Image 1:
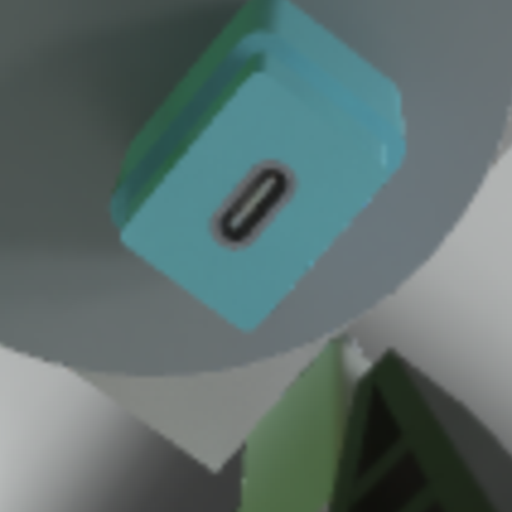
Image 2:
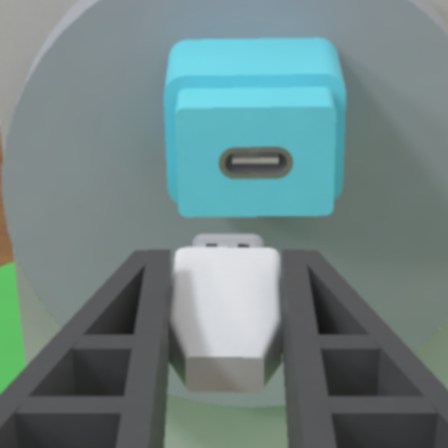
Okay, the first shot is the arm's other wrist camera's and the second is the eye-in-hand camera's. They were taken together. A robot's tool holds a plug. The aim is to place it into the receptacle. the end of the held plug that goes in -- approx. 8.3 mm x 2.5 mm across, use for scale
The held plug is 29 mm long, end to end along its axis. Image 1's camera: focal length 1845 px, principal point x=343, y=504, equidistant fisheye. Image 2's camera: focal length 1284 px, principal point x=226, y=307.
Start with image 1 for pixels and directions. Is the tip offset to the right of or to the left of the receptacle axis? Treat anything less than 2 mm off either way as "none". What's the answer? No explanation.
right
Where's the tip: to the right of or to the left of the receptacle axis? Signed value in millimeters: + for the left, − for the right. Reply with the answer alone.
-7.0
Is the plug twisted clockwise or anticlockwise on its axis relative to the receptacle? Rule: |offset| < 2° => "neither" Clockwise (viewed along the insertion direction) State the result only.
neither
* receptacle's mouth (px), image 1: x=252, y=205
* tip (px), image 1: x=320, y=372
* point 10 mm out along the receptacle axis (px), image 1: x=248, y=241
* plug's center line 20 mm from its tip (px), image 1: x=318, y=489
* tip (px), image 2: x=228, y=242
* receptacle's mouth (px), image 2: x=255, y=162
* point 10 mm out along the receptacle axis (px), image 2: x=256, y=191
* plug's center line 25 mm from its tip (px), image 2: x=225, y=354
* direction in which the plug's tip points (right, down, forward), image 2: [0.01, -0.49, 0.87]
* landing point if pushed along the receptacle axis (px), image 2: x=228, y=125
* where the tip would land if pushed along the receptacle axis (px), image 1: x=323, y=212
